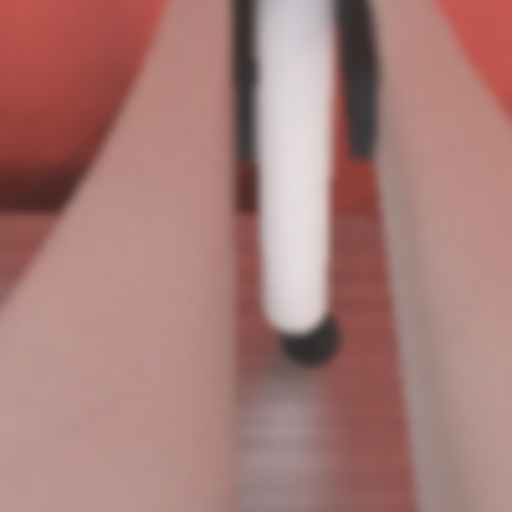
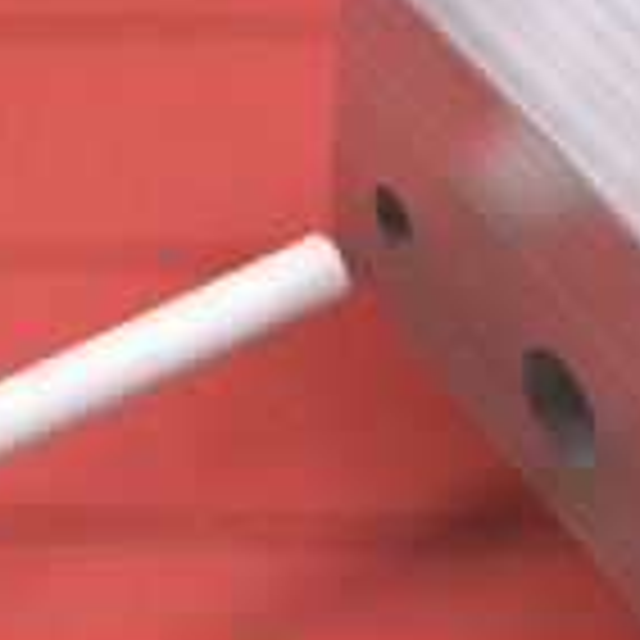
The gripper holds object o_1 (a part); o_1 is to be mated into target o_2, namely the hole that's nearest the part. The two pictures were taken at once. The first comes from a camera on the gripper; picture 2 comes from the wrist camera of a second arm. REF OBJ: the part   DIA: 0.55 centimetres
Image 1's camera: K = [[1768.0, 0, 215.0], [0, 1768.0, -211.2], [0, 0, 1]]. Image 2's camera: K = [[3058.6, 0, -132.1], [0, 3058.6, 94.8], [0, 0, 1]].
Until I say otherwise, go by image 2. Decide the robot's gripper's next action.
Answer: Shift the part 1.4 mm up in the image and 1.0 mm away from the camera. Then push it straight in.
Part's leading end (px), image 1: (294, 302)
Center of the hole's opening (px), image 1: (310, 336)
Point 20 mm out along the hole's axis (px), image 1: (320, 238)
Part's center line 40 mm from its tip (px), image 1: (294, 65)
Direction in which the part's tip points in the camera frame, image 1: [0.03, 0.65, 0.76]
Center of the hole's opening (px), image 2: (393, 218)
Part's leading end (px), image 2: (328, 265)
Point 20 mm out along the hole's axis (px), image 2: (184, 310)
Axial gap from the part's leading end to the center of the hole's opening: 7.3 mm
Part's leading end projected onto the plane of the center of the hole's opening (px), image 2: (404, 232)
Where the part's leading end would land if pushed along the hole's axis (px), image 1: (291, 336)
